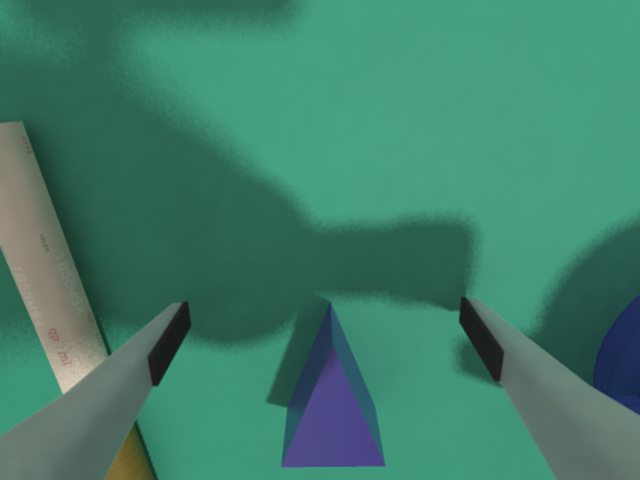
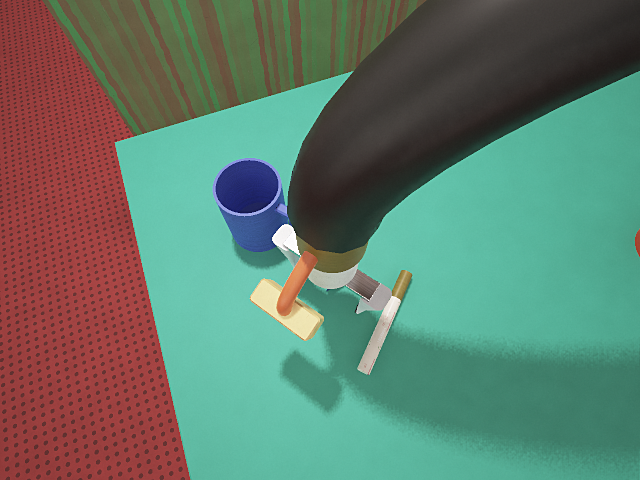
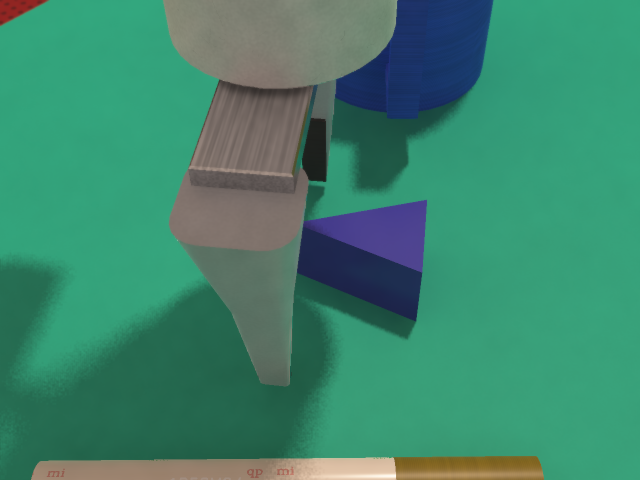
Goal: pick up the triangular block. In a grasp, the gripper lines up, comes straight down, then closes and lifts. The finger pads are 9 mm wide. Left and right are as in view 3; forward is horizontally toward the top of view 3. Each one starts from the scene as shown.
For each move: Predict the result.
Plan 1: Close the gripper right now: It's held firmly, and lifts cleanly.
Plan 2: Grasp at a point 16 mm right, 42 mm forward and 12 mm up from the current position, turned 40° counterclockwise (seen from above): A finger hits the triangular block on the way in.
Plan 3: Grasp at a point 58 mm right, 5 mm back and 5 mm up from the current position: The fingers miss it, and close on air.
